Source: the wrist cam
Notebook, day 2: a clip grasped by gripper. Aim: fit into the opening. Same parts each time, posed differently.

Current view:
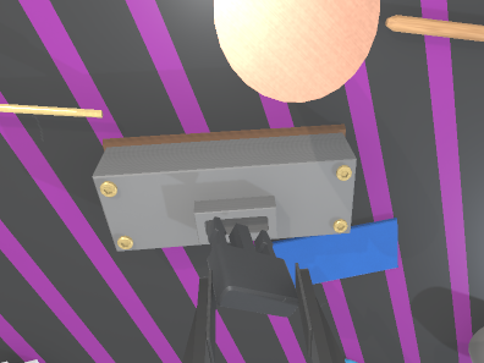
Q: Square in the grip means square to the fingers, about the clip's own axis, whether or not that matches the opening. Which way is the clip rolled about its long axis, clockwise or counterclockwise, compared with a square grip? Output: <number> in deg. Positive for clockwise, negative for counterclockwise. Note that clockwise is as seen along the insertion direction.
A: 31

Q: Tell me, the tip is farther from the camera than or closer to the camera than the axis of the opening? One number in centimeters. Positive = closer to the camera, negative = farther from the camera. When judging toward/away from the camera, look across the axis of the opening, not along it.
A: 0.6

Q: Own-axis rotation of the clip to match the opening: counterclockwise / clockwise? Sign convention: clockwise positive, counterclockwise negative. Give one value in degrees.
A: -31

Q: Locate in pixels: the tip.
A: (237, 230)

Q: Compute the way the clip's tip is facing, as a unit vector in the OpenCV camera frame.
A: [-0.27, -0.70, 0.67]

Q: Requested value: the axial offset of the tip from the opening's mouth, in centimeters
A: 1.2 cm

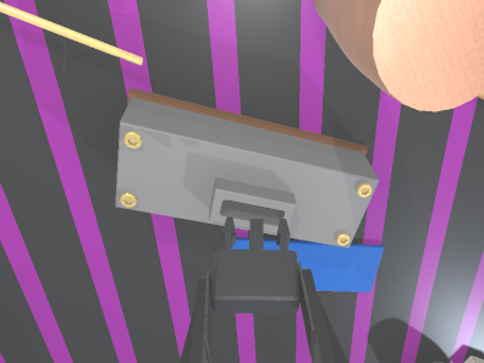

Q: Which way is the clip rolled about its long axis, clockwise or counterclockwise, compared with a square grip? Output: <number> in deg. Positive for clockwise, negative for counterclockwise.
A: 4

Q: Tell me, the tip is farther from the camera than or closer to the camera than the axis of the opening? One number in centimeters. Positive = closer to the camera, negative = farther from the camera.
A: 0.3

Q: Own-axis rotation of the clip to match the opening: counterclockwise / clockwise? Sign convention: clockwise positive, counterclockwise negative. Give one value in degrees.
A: 13

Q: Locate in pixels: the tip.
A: (256, 224)

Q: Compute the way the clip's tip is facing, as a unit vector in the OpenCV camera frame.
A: [-0.04, -0.78, 0.63]

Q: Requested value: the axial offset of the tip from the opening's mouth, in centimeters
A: 1.3 cm

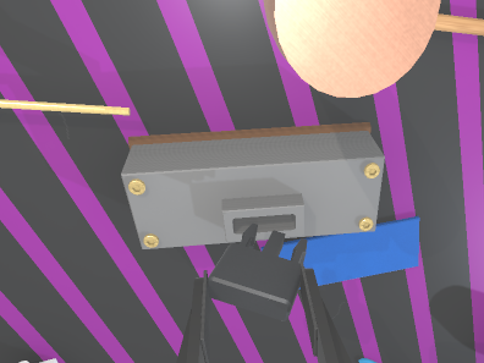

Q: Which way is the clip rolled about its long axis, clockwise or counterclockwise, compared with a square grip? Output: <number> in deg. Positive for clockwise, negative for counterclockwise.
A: 12

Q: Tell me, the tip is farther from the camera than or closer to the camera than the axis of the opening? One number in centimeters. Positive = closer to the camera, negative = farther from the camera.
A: 0.0

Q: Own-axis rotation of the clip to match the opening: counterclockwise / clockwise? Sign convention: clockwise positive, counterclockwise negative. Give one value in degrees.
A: -12

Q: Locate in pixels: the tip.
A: (278, 238)

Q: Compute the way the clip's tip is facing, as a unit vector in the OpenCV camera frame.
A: [0.25, -0.59, 0.77]

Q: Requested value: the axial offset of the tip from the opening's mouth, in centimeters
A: 1.2 cm

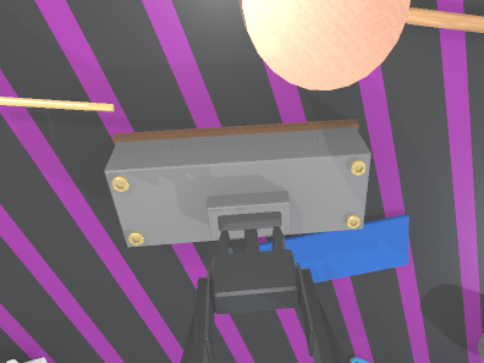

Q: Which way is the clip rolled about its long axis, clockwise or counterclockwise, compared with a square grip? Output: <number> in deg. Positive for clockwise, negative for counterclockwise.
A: 0

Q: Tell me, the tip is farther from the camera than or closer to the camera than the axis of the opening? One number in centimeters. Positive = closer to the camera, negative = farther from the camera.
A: 0.0

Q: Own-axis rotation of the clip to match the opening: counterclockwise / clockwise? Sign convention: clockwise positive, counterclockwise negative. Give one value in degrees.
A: 0

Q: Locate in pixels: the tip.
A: (251, 235)

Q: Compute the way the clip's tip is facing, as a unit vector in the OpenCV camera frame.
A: [-0.11, -0.64, 0.76]

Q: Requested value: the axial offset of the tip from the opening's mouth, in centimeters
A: 1.1 cm
